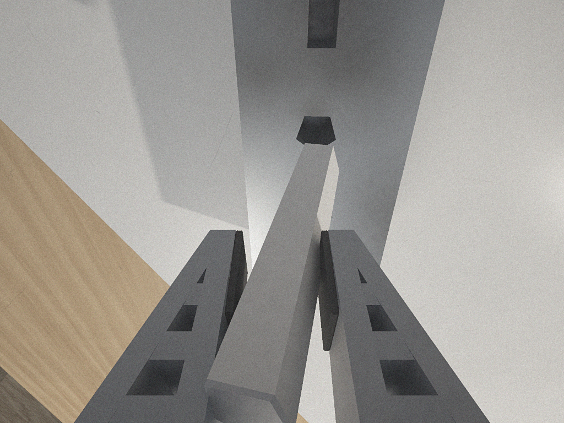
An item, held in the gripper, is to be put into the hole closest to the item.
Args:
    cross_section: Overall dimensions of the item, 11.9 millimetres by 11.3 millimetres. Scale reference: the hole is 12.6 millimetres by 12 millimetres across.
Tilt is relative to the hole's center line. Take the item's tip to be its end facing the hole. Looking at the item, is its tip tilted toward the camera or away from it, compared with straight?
away
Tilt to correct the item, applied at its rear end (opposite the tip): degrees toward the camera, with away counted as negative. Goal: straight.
-2°
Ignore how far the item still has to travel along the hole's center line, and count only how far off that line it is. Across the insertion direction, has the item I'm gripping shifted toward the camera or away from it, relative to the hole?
It has shifted away from the camera.
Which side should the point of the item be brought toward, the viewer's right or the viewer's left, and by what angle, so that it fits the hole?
The viewer's left, 9°
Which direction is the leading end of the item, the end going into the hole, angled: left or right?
right
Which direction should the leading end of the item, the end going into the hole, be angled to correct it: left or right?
left
